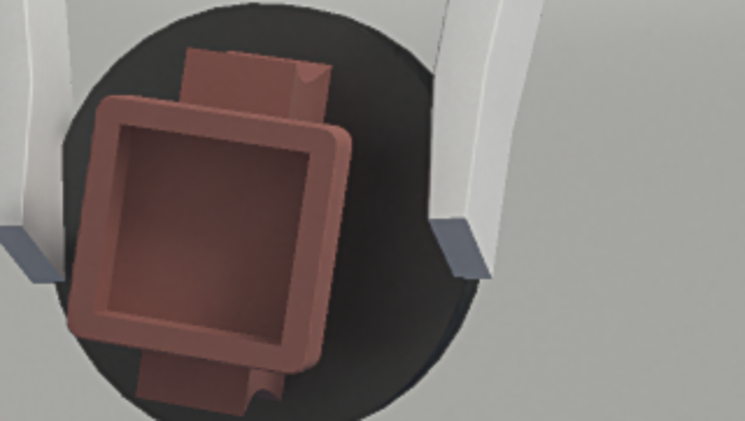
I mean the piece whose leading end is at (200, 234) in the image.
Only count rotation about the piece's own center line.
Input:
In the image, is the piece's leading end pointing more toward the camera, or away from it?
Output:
Toward

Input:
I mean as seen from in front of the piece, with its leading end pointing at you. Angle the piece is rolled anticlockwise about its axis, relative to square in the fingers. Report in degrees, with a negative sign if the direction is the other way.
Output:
-10

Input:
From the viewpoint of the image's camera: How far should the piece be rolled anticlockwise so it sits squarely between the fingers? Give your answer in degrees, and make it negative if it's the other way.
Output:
+10
